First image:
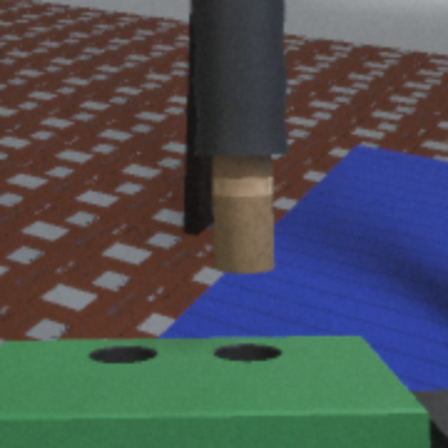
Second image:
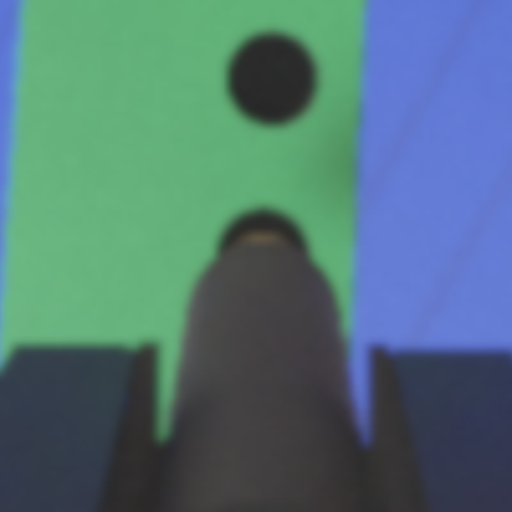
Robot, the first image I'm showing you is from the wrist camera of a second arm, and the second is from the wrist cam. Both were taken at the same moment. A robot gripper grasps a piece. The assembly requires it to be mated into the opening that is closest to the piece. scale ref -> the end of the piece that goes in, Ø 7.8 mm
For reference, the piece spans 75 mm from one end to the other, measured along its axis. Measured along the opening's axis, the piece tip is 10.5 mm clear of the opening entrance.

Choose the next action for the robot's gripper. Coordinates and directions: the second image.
It's lined up and straight, so slide it straight in.
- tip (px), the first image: (244, 268)
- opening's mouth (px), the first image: (247, 352)
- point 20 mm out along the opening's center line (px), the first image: (243, 195)
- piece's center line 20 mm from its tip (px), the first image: (240, 114)
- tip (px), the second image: (263, 280)
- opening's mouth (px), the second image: (263, 256)
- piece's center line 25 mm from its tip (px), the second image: (263, 355)
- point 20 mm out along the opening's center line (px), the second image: (263, 307)
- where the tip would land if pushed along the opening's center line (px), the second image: (263, 255)
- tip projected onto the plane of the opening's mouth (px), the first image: (246, 352)
